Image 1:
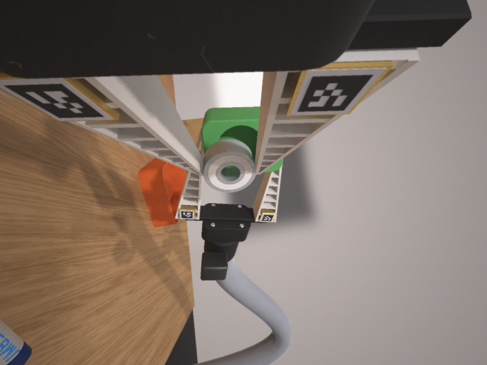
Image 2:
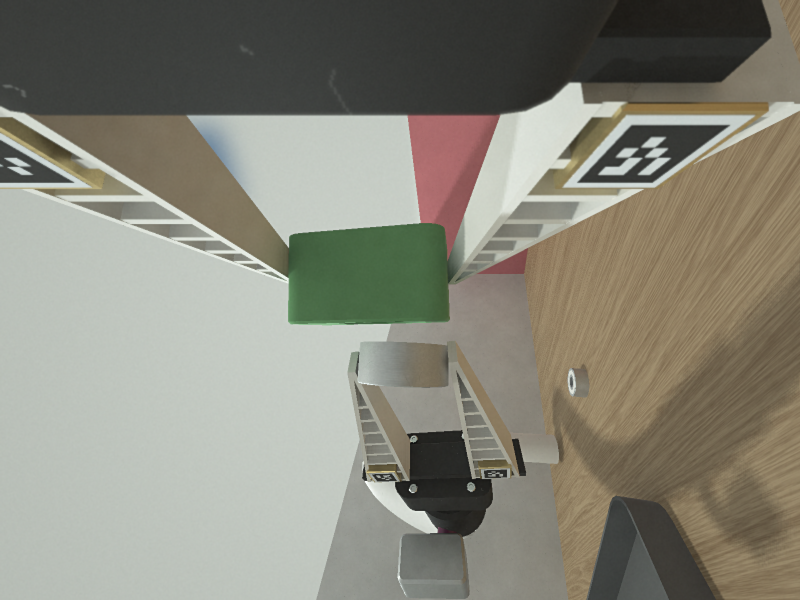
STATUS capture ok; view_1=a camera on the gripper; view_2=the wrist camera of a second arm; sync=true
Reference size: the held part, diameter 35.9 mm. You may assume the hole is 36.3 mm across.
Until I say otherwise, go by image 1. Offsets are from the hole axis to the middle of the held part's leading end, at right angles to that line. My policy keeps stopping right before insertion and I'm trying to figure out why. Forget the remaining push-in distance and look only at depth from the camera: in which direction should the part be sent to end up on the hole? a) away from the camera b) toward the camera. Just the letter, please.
b

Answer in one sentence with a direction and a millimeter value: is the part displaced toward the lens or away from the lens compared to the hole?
It is displaced 4 mm away from the lens.

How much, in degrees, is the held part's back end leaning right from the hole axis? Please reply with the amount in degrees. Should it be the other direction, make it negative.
2

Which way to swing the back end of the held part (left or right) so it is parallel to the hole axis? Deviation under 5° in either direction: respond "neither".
neither

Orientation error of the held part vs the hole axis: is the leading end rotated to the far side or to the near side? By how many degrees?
Near side, 6°

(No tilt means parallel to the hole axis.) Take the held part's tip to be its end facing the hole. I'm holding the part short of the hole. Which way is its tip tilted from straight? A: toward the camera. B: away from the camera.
A
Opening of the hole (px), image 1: [240, 149]
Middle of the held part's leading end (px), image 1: [228, 160]
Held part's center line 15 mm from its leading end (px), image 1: [230, 173]
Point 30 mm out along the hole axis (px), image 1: [244, 169]
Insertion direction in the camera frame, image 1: [-0.10, -0.58, 0.81]
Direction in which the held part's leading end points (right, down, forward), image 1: [-0.14, -0.66, 0.74]
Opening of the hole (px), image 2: [383, 323]
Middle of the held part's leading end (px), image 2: [404, 344]
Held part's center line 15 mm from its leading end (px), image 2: [402, 382]
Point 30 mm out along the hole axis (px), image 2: [384, 394]
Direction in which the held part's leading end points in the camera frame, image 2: [0.04, -0.98, 0.19]
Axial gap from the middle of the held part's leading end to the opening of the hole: 9 mm
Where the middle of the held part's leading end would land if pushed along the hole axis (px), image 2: [403, 322]
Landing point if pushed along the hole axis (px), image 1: [228, 155]
